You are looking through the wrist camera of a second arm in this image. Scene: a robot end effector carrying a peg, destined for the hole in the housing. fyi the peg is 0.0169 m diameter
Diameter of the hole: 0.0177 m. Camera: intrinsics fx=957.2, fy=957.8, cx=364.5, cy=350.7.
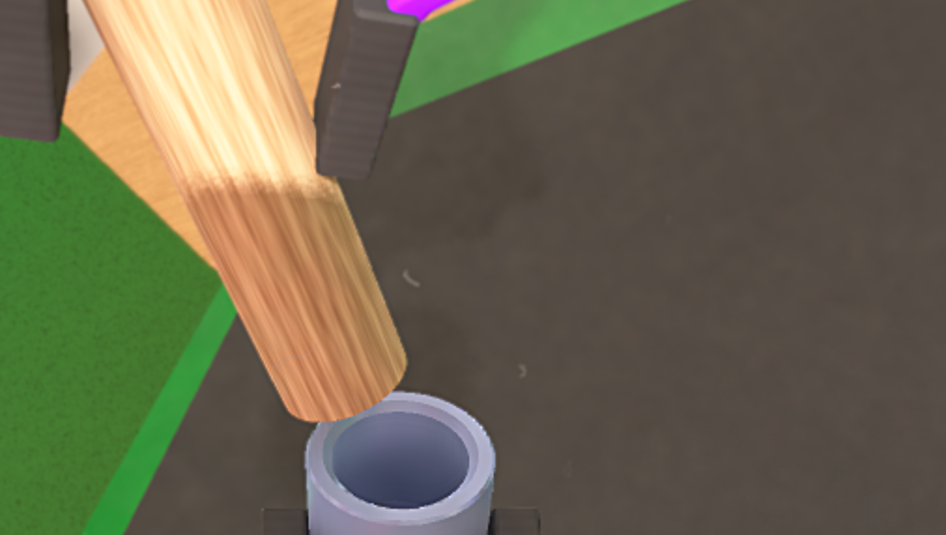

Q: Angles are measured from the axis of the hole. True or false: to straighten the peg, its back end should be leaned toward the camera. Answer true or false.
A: true
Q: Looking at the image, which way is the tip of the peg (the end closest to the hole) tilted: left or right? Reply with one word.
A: right
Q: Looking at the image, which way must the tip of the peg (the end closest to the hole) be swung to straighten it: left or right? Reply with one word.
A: left
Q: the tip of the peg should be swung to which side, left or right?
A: left
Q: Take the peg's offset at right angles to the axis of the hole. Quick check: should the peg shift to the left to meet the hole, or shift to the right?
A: It should shift to the right.
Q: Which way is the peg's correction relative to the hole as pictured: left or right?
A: Right
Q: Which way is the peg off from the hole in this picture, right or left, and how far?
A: Left, 7.3 mm
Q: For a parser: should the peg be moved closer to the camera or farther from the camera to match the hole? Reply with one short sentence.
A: It should be moved closer to the camera.
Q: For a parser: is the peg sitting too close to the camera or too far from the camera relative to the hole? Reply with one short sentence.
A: It is too far from the camera.
